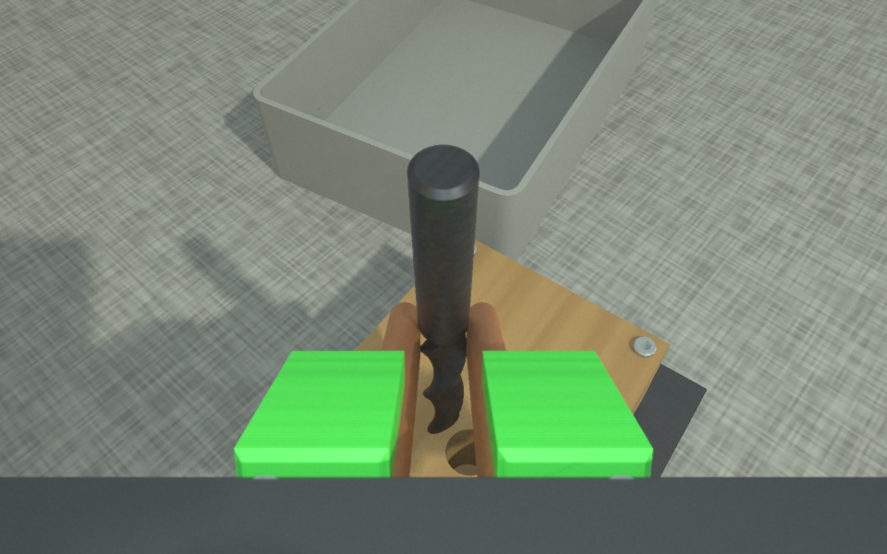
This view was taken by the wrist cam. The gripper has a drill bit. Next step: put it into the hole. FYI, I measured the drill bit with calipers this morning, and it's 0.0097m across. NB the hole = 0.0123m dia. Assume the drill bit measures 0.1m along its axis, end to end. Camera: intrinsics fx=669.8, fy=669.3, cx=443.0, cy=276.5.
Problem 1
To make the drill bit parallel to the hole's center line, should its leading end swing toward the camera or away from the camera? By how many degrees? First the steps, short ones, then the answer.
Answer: If it were straight, the drill bit would be seen about 24° from end-on
It's seen about 19° from end-on
Its tail end leans 24 - 19 = 5° toward the camera, so its leading end points away from the camera
Answer: Toward, 5°
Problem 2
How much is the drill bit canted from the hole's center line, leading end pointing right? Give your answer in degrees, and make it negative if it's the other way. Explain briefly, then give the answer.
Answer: Leading end at (443, 421)
50 mm back along its center line: (443, 335)
If it were straight, that would be at (440, 317)
The difference has a component of 3.7 px right
At about 5.06 px/mm, that's 3.7 / 5.06 = 0.7 mm
Its tail end leans asin(0.7 / 50) = 1° that way, so its leading end points left
Answer: -1
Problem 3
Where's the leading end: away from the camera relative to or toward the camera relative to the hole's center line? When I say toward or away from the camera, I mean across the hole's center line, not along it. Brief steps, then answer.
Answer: Leading end at (443, 421), hole at (469, 452)
Gap along the axis ≈ 0.4 mm
Pushed straight in, it lands at (443, 422)
Its miss has a component of 29.2 px away from the camera
Scale that way ≈ 3.7 px/mm
Offset = 29.2 / 3.7 = 7.9 mm
Answer: Away
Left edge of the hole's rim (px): (445, 451)
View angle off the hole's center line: 22°
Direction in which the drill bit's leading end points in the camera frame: [0.00, 0.52, 0.85]
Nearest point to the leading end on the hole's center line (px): (469, 451)
